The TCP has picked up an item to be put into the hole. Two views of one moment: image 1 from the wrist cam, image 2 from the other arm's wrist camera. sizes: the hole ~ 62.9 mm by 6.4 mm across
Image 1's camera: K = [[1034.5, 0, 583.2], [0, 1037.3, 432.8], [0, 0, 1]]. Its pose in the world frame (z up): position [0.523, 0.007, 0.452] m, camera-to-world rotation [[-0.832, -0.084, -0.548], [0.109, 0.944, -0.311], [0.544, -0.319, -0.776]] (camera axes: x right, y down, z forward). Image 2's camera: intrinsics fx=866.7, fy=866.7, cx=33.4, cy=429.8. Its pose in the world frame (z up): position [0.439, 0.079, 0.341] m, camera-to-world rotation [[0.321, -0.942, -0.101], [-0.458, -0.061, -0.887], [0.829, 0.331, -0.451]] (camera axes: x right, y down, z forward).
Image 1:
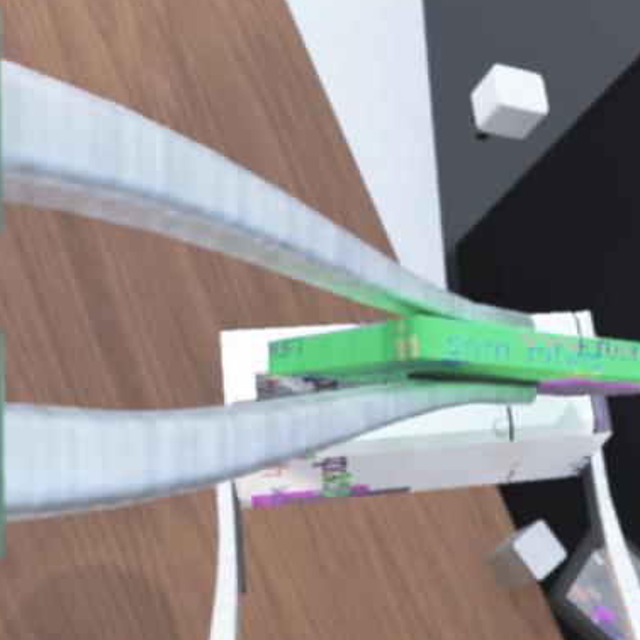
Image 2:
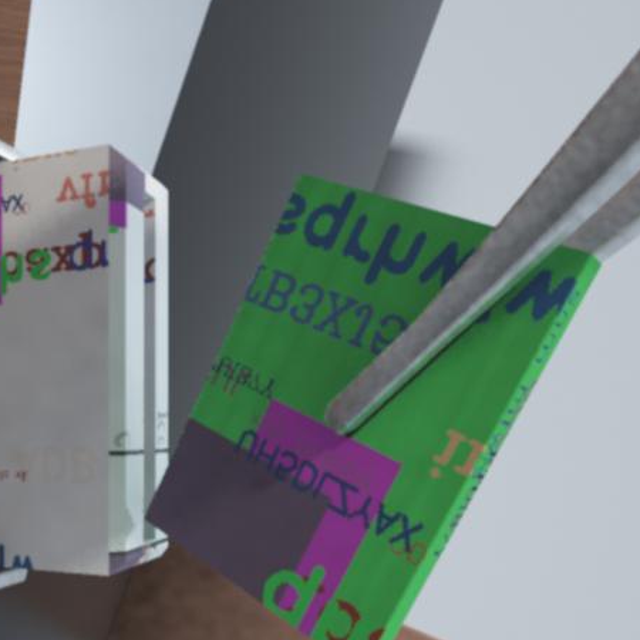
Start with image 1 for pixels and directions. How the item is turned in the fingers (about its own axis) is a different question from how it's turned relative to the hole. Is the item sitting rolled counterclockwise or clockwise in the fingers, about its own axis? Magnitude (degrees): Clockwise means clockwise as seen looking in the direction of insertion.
Clockwise, 2 deg

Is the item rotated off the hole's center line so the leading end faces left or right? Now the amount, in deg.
Left, 31 deg

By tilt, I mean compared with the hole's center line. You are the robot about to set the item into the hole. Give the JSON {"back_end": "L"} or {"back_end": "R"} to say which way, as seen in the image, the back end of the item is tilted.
{"back_end": "R"}

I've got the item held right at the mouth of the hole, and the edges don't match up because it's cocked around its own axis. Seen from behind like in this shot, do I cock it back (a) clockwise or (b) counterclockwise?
b

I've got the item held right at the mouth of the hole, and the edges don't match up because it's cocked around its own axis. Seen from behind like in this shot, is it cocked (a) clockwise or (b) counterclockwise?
a

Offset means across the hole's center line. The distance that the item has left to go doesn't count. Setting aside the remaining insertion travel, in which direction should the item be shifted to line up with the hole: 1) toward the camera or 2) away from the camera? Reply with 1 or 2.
2

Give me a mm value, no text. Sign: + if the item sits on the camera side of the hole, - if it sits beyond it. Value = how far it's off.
5.7

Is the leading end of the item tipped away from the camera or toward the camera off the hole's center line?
Away

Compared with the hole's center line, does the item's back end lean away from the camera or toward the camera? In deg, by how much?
Toward, 10 deg

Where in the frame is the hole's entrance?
(425, 375)

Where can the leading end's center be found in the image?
(433, 372)

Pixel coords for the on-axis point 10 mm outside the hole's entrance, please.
(430, 354)

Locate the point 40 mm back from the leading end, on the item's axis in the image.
(582, 358)

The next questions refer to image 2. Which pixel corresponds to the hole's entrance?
(149, 367)

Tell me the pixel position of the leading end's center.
(226, 357)

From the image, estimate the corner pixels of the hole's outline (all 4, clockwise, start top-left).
(143, 189), (155, 198), (155, 539), (143, 543)

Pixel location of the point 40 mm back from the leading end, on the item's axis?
(448, 465)

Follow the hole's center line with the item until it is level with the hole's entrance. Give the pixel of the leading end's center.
(138, 360)

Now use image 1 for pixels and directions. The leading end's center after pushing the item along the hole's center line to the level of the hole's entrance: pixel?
(424, 403)
